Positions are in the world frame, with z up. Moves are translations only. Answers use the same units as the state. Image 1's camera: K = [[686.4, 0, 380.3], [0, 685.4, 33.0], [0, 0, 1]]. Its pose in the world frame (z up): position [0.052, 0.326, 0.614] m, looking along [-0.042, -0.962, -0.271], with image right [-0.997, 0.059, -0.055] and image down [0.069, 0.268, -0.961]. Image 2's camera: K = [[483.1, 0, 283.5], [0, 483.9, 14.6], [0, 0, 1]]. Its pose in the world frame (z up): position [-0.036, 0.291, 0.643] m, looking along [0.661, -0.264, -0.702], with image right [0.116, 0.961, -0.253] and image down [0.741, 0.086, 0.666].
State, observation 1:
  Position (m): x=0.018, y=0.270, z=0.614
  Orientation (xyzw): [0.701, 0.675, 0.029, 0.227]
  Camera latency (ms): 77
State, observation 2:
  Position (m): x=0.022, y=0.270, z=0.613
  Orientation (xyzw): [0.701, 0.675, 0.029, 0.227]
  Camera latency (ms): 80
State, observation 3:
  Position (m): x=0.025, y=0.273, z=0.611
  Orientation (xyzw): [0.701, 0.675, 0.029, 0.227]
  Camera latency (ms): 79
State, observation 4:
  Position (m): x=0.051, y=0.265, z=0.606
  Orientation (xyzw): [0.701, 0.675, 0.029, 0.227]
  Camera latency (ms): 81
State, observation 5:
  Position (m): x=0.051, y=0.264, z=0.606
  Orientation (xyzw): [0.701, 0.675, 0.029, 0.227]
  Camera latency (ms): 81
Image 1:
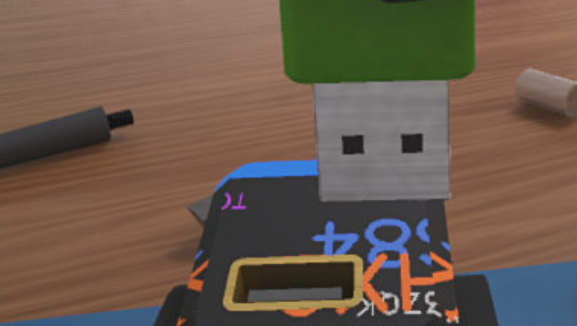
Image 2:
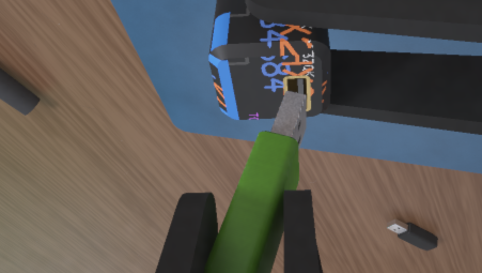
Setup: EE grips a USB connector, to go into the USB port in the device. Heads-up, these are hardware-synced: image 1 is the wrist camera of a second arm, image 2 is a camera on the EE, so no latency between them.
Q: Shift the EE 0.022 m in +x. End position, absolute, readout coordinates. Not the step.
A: x=0.073, y=0.264, z=0.606
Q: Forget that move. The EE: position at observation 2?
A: x=0.022, y=0.270, z=0.613
